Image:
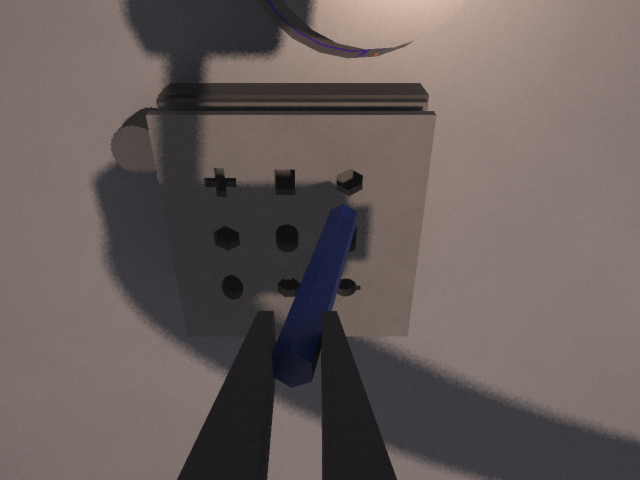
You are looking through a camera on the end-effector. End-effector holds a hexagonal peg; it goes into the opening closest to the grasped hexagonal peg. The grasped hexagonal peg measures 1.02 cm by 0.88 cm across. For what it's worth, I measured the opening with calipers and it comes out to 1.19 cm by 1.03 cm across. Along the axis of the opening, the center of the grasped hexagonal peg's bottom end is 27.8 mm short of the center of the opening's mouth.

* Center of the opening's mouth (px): x=349, y=182
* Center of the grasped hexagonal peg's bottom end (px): x=343, y=217
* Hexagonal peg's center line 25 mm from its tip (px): x=331, y=252
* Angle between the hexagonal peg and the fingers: 12 deg
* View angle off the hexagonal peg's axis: 26 deg
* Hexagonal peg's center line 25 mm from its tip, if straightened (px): x=347, y=257
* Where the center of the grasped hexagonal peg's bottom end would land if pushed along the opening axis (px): x=340, y=182
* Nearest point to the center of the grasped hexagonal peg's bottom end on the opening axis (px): x=354, y=216

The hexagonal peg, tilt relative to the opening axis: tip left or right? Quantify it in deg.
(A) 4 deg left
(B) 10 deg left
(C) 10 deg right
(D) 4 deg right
C

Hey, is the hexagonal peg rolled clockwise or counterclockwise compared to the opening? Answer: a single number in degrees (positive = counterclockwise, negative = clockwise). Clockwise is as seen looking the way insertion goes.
0

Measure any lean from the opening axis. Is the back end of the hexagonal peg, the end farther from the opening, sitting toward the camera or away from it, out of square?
Toward the camera
